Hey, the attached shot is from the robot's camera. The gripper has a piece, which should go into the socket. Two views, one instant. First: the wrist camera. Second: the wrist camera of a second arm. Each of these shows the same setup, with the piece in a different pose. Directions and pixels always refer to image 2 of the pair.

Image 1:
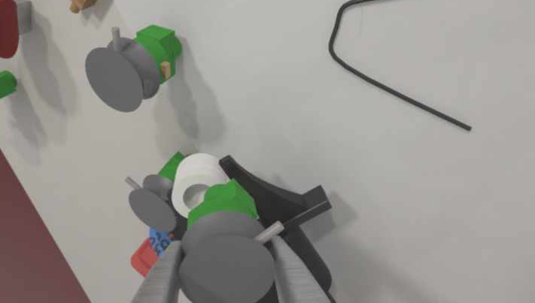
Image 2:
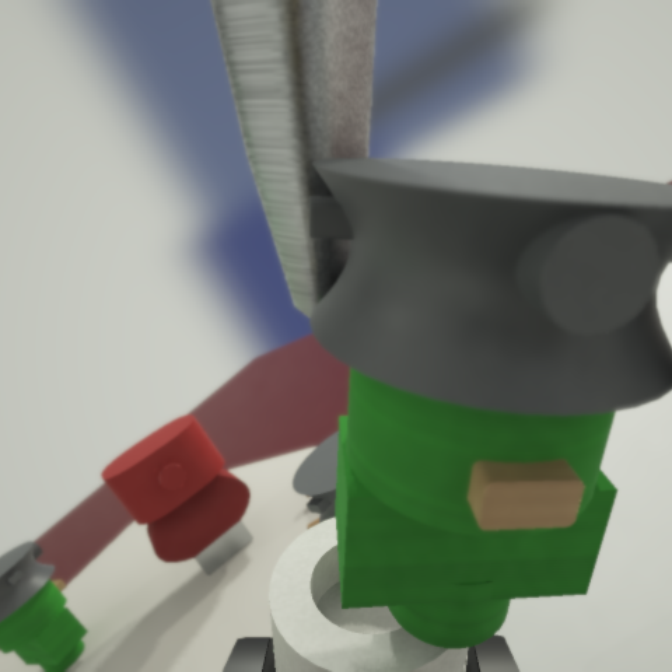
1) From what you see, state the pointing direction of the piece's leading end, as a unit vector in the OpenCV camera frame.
[-0.07, 0.92, 0.39]

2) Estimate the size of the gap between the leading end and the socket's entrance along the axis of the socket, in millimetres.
2.0 mm

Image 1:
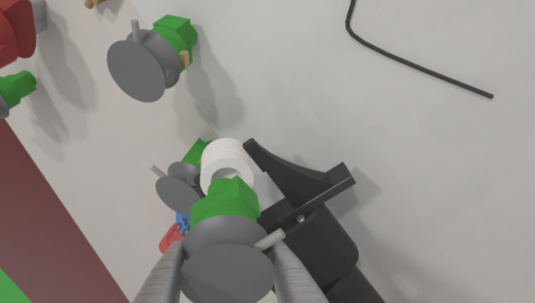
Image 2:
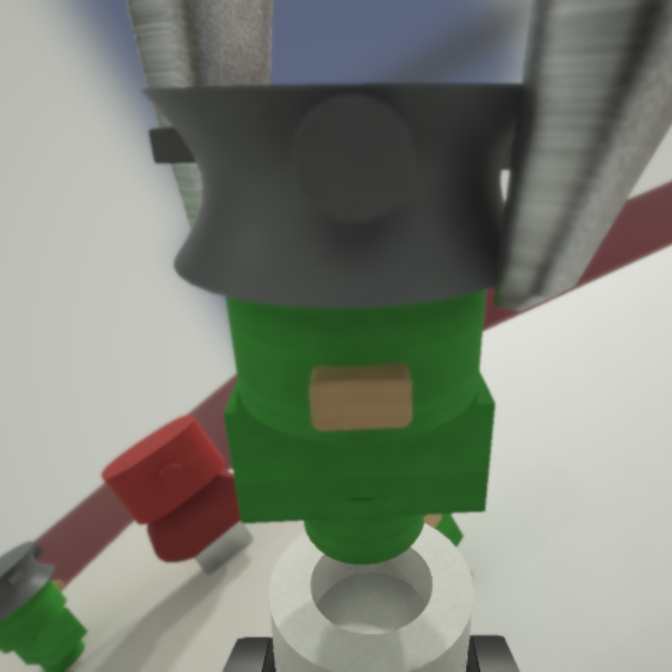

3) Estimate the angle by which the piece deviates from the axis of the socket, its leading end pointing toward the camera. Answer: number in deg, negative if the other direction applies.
-3

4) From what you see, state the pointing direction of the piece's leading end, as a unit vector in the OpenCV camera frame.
[0.01, 0.90, 0.43]

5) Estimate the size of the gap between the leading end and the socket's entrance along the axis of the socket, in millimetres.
9.3 mm

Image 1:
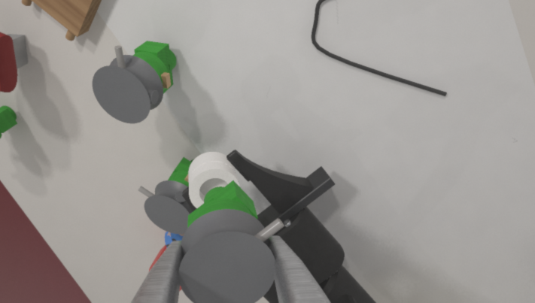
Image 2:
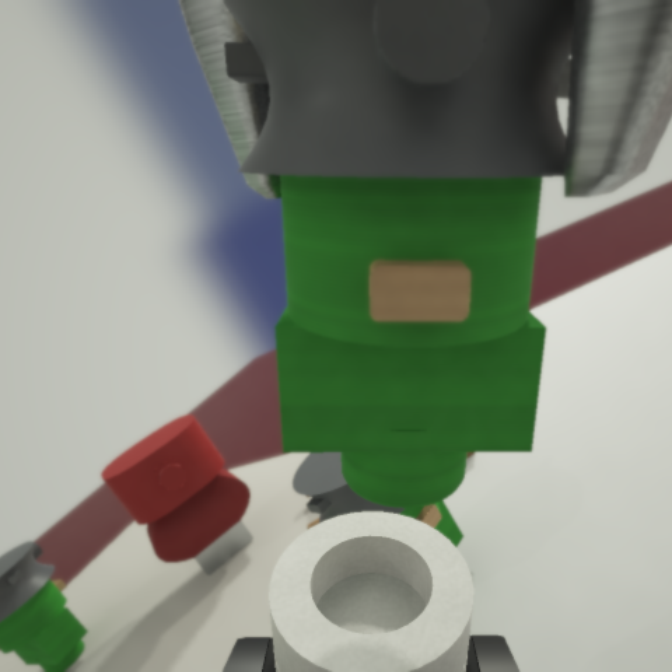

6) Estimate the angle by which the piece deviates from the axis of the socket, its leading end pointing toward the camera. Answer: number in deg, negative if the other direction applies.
3

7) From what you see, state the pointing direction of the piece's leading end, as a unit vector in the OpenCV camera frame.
[-0.01, 0.94, 0.34]

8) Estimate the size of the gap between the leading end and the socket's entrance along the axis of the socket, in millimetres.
16.6 mm
